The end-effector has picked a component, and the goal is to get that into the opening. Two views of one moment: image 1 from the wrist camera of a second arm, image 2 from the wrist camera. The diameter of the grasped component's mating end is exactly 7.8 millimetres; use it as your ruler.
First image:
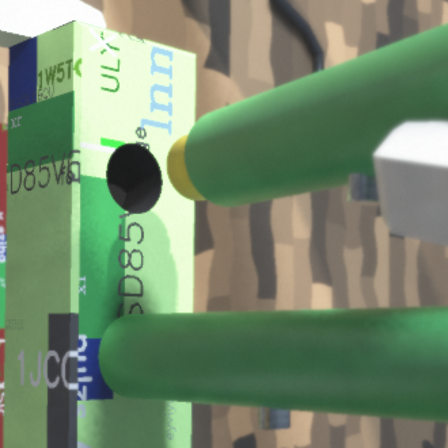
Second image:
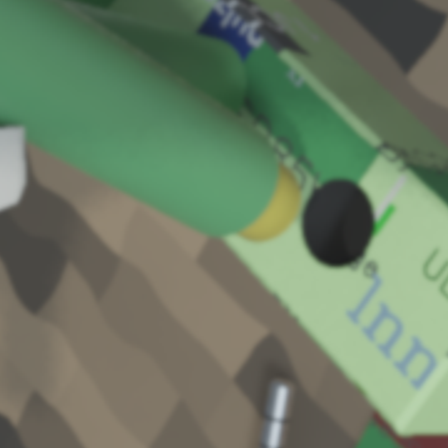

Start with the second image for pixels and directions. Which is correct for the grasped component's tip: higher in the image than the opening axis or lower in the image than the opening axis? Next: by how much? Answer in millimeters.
higher, 1.0 mm
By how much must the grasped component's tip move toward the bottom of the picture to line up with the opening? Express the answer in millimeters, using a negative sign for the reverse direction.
1.0
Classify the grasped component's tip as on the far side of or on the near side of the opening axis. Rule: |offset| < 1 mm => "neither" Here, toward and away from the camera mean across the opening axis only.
neither
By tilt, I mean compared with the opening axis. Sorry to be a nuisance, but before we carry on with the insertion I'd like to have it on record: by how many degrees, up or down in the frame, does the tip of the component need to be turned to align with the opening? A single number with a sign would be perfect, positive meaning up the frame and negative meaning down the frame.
+12°
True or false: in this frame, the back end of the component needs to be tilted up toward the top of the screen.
False
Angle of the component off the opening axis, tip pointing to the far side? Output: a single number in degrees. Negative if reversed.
6
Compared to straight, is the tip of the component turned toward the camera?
No
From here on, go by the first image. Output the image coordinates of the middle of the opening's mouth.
[135, 178]
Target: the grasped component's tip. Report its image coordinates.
[194, 168]
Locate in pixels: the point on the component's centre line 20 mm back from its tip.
[290, 141]
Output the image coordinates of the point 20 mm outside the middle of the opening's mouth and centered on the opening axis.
[244, 157]
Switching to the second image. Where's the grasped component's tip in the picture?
[265, 202]
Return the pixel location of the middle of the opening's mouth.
[337, 223]
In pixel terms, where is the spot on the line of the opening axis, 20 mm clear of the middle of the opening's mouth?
[213, 205]
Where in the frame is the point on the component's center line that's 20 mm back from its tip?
[154, 137]
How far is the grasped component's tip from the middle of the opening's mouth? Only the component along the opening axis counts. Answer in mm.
12.5 mm
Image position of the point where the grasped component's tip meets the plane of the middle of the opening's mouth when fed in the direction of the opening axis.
[340, 213]
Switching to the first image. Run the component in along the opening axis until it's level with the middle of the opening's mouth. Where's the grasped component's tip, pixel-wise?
[129, 180]
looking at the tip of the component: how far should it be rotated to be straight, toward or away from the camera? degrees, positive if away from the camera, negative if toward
-13°
